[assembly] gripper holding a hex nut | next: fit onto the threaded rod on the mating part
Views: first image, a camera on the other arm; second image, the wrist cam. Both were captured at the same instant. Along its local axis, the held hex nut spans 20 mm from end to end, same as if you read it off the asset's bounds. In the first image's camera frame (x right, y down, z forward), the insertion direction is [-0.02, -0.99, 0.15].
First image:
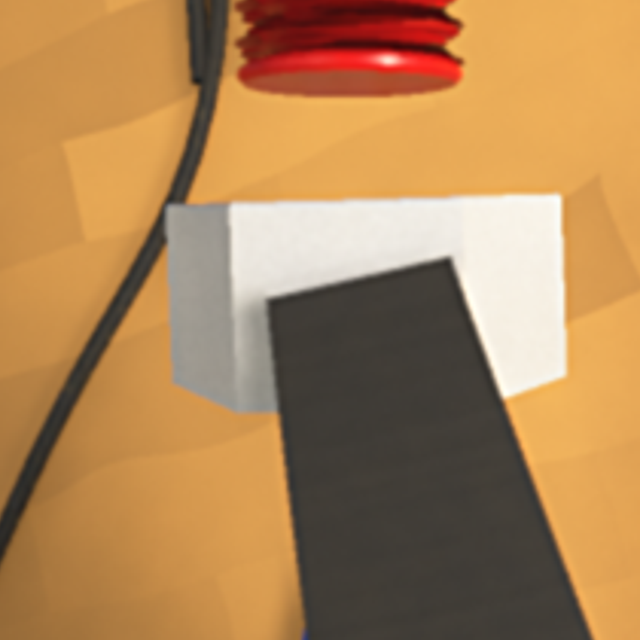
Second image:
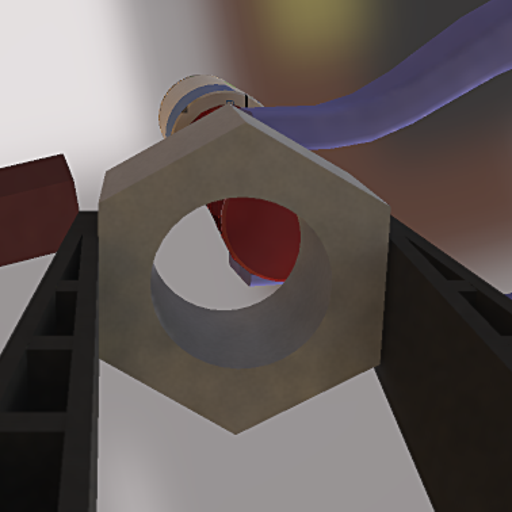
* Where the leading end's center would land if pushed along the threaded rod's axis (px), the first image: (359, 99)
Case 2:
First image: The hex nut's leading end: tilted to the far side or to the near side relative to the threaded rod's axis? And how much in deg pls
1° to the near side
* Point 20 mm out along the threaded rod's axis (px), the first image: (351, 283)
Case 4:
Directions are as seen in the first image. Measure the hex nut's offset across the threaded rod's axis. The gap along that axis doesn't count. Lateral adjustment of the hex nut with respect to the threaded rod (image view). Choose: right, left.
Left
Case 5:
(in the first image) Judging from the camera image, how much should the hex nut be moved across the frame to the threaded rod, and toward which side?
1 mm toward the left
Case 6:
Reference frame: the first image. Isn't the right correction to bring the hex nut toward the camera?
Yes
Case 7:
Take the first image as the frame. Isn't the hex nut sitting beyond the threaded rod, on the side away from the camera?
Yes
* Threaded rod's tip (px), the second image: (287, 220)
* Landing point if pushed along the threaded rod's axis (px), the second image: (215, 220)
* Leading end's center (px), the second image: (224, 239)
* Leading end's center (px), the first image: (360, 200)
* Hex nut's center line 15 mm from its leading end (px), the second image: (235, 271)
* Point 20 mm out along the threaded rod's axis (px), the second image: (316, 255)
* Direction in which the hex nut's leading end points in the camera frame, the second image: [0.04, -0.18, 0.98]
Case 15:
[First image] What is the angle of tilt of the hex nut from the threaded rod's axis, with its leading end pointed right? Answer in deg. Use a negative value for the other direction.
-1
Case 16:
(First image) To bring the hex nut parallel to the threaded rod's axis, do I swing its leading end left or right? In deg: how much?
1° right
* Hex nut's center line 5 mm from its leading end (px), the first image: (361, 245)
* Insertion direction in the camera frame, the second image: [0.02, -0.16, 0.99]
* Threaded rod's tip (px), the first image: (349, 85)
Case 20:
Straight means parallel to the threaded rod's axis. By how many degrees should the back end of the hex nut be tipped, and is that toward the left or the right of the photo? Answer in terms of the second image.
2°, toward the right.
